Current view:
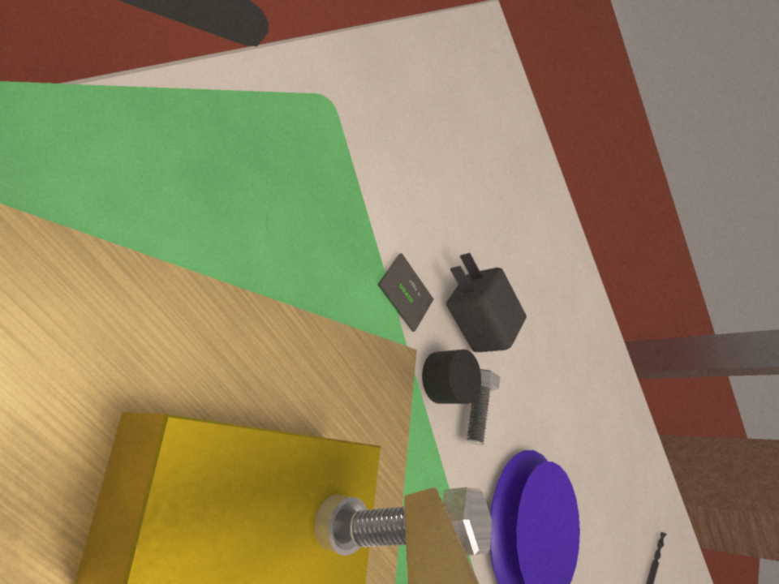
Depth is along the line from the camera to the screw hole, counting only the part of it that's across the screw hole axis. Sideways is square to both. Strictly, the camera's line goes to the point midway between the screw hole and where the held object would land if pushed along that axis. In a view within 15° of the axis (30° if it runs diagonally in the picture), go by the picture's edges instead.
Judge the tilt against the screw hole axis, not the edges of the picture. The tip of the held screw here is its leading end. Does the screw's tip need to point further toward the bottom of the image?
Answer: No
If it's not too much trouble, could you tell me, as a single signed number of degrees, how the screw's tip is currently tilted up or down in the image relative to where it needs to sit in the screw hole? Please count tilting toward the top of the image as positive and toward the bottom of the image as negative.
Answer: -14°
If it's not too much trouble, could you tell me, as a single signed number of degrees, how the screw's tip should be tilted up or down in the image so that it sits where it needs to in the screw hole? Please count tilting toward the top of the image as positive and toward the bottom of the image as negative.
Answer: +14°
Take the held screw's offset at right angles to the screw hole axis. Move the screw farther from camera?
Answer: Yes
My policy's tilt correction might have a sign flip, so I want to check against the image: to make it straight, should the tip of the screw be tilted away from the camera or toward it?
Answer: The tip should be tilted away from the camera.
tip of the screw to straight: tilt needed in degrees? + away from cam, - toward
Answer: +11°
